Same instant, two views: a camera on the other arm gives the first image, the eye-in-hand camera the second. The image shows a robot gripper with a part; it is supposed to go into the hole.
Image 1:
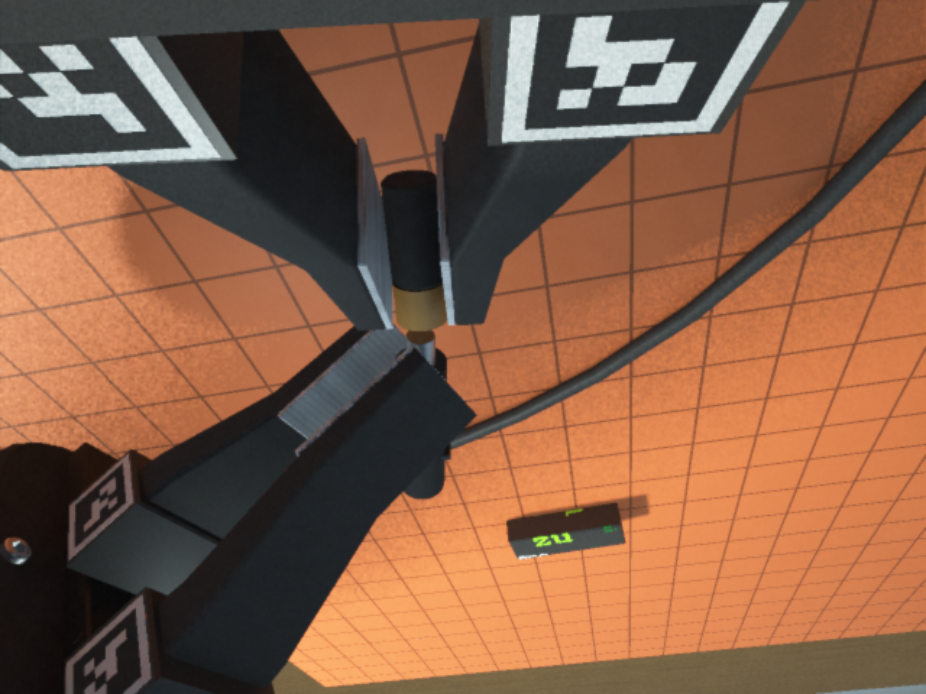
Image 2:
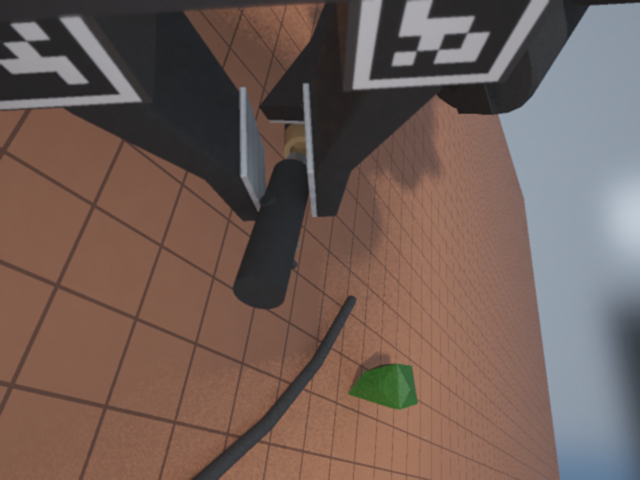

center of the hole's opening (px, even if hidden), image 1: (422, 318)
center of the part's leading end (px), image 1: (420, 335)
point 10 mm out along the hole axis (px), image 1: (427, 367)
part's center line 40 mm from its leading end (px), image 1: (422, 478)
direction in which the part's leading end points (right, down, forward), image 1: [0.03, -0.76, -0.65]
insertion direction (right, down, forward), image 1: [-0.05, -0.85, -0.53]
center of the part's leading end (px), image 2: (296, 160)
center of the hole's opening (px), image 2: (301, 152)
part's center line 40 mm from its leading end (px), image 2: (259, 289)
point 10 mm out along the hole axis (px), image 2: (301, 176)
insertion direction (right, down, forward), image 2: [-0.04, -0.71, 0.71]
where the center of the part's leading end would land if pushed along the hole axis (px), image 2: (296, 151)
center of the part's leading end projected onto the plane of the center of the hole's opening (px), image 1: (418, 315)
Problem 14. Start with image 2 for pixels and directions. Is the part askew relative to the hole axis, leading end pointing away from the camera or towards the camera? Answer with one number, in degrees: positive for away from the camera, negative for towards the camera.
-1
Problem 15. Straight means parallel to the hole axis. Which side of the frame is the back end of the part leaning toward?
Left
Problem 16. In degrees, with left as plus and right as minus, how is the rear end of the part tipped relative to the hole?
+10°
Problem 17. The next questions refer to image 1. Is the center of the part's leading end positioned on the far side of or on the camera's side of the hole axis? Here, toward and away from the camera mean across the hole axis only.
far side
